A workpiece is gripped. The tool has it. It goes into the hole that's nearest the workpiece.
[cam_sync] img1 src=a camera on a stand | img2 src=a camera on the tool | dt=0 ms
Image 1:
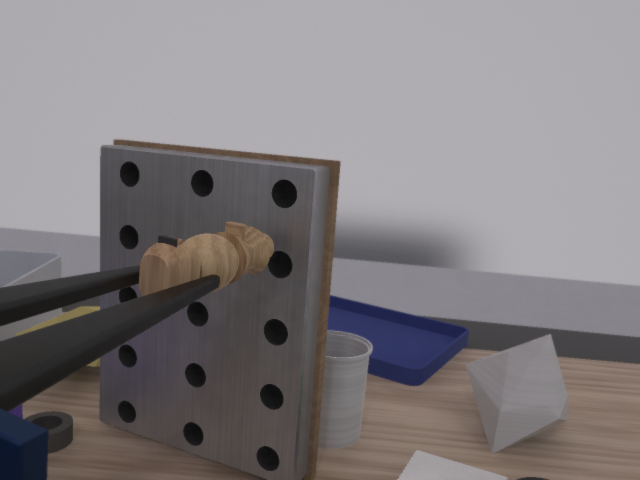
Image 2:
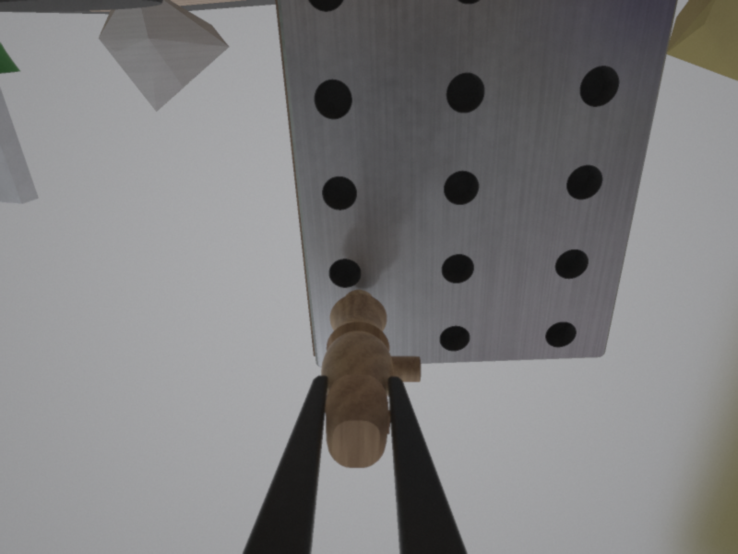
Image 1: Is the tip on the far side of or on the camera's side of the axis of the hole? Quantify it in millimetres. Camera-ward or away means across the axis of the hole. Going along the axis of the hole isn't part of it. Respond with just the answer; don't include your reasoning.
0.8 mm to the far side
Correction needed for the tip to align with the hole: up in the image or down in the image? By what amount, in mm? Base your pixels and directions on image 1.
11.1 mm down
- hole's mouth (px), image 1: (279, 264)
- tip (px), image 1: (262, 246)
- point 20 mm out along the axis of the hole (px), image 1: (259, 272)
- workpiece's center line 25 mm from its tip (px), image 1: (234, 254)
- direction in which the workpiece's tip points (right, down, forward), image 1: [0.42, -0.15, 0.90]
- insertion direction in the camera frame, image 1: [0.42, -0.15, 0.90]
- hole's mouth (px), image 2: (345, 273)
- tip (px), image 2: (358, 303)
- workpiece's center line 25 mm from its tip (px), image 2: (358, 336)
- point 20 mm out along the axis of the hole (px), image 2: (343, 296)
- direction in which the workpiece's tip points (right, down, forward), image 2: [0.00, -0.44, 0.90]
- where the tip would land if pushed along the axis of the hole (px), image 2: (358, 293)
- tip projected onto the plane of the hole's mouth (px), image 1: (271, 243)
